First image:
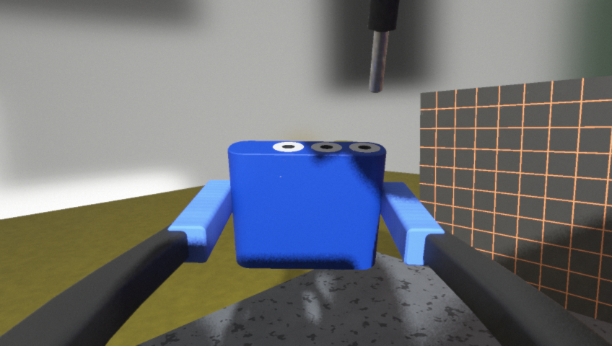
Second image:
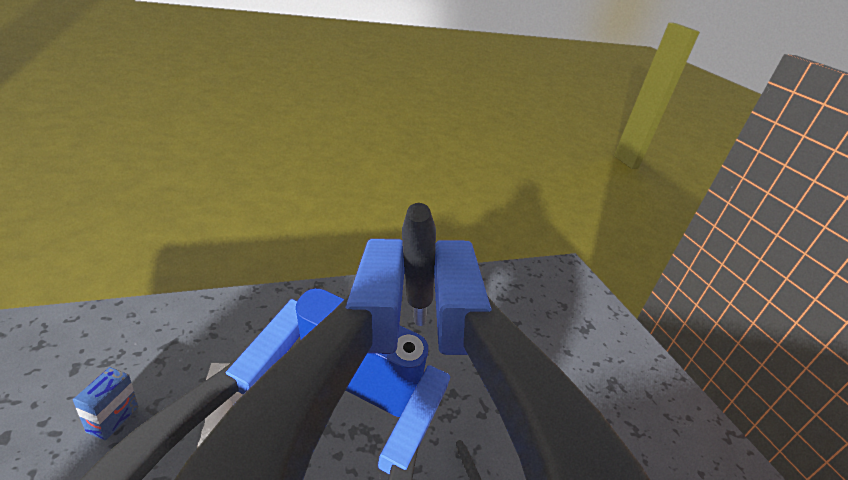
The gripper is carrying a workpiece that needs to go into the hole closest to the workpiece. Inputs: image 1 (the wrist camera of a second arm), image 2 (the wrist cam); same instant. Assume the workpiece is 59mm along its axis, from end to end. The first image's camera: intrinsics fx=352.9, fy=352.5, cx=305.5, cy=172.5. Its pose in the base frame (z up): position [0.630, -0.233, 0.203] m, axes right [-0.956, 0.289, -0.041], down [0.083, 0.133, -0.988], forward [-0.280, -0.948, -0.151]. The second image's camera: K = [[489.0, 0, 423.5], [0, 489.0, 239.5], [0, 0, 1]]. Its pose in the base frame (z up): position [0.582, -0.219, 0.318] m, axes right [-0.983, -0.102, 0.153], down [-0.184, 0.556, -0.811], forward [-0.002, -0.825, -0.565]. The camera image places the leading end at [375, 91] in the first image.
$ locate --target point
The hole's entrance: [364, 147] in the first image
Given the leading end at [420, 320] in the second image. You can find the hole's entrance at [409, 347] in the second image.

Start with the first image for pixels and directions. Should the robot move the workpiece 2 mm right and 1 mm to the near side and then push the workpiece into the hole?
No. That move goes the wrong way. Swing the workpiece's rear end 11 degrees to the far side, pivoting on its leading end. Shift the workpiece 2 mm left and 1 mm to the near side. Then push it straight in.
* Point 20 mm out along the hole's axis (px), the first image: [369, 83]
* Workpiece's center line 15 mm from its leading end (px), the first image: [380, 39]
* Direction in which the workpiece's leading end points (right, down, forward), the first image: [0.01, 0.83, 0.55]
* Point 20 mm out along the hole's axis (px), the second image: [414, 315]
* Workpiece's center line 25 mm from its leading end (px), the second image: [419, 285]
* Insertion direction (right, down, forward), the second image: [-0.10, 0.66, 0.75]
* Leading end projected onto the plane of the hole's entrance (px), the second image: [415, 348]
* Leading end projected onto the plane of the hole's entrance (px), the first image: [370, 147]
